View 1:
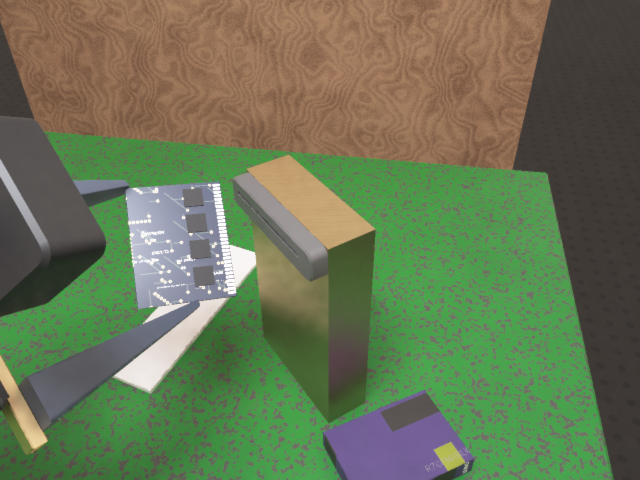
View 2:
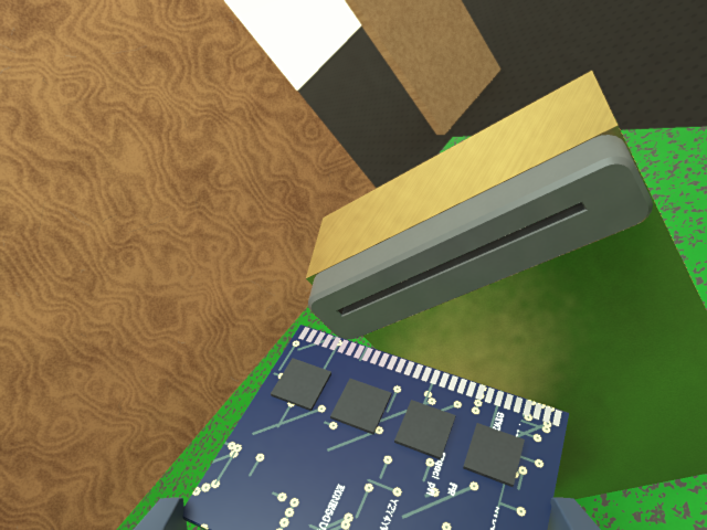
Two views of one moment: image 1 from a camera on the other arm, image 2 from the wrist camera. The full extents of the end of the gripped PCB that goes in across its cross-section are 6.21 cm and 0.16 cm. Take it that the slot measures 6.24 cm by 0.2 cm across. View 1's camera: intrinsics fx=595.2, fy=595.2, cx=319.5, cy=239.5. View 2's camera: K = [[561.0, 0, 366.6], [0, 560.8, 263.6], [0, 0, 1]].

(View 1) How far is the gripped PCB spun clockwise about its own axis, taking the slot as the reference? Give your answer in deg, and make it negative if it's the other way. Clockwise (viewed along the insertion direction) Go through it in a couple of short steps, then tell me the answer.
Across its leading end, its midline runs from (219, 183) to (236, 293)
Matched to the slot, that would run from (218, 205) to (239, 274)
So it's rolled about 36° clockwise
So: 36
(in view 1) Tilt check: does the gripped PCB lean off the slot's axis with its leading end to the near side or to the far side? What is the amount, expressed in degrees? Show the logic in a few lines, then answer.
If it were straight, the gripped PCB would be seen about 74° from end-on
It's seen about 82° from end-on
Its rear end leans 82 - 74 = 8° to the far side, so its leading end points to the near side
So: Near side, 8°
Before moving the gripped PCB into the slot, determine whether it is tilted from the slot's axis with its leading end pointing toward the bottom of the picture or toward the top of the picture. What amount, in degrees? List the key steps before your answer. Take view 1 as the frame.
Leading end at (228, 237)
30 mm back along its center line: (168, 243)
If it were straight, that would be at (173, 258)
The difference has a component of 15.6 px toward the top of the picture
At about 2.01 px/mm, that's 15.6 / 2.01 = 7.8 mm
Its rear end leans asin(7.8 / 30) = 15° that way, so its leading end points toward the bottom of the picture
So: Down, 15°
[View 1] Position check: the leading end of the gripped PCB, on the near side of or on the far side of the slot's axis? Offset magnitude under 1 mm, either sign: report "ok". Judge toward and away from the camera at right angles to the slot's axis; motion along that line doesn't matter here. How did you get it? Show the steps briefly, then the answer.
View 1: leading end at (228, 237), slot at (265, 222)
View 2: leading end at (425, 367), slot at (447, 266)
Let g be the gap along the axis, d the offset away from view 1's camera, and s the offset downward in view 1
s ≈ 0.5 mm
In view 1 it looks 21.0 mm out along the axis: 0.94 g + 0.34 d = 21.0
In view 2 it looks 22.5 mm out along the axis: 0.66 g + 0.71 d + 0.24 s = 22.5
Solving: g = 16.5 mm, d = 16.2 mm
So: Far side
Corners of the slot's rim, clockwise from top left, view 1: (238, 191), (297, 253), (297, 256), (238, 194)
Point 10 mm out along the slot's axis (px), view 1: (248, 228)
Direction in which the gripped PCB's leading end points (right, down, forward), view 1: [0.95, -0.10, 0.29]
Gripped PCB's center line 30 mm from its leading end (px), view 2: (374, 491)
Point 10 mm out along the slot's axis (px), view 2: (447, 297)
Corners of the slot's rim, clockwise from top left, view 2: (339, 310), (578, 204), (582, 211), (344, 315)
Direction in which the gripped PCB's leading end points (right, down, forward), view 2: [0.39, -0.66, 0.65]
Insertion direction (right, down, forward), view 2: [0.11, -0.66, 0.75]
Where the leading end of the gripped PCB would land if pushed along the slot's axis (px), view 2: (427, 313)
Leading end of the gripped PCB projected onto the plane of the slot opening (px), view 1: (256, 226)
